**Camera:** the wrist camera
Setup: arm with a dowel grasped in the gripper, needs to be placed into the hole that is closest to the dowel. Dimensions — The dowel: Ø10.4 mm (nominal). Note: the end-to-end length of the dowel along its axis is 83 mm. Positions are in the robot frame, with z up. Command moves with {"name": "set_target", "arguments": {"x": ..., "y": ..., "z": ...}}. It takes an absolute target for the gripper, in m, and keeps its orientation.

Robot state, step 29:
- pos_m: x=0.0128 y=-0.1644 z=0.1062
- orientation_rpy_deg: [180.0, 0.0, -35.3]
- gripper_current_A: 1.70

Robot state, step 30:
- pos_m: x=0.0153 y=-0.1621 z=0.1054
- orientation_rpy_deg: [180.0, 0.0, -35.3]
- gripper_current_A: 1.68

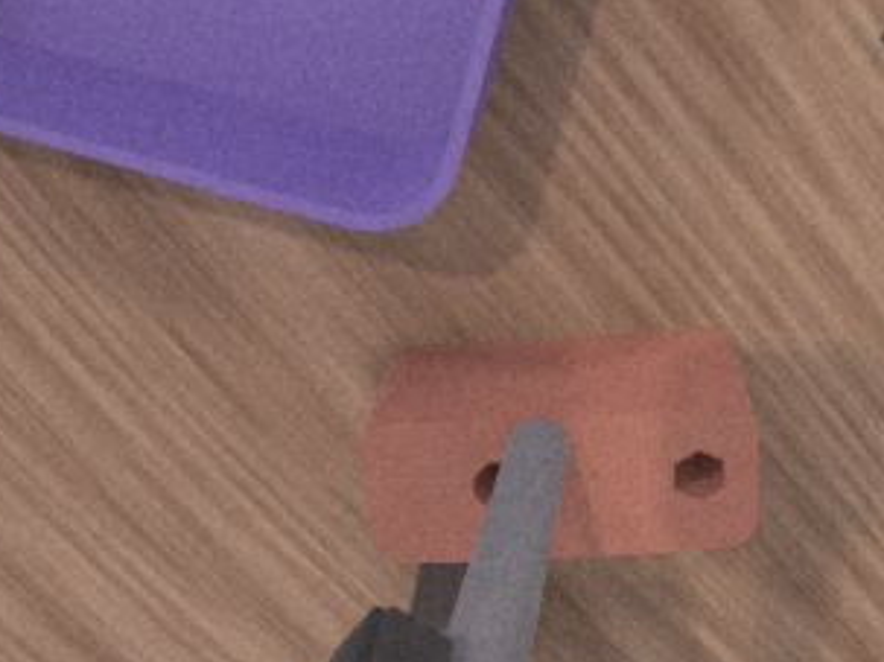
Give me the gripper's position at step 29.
x=0.0128 y=-0.1644 z=0.1062
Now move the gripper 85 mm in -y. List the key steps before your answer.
Now at x=0.0153 y=-0.1621 z=0.1054
Move by x=0.0000 y=-0.0850 z=0.0000
x: 0.0153 + 0.0000 = 0.0153
y: -0.1621 - 0.0850 = -0.2471
z: 0.1054 + 0.0000 = 0.1054
Answer: {"name": "set_target", "arguments": {"x": 0.0153, "y": -0.2471, "z": 0.1054}}
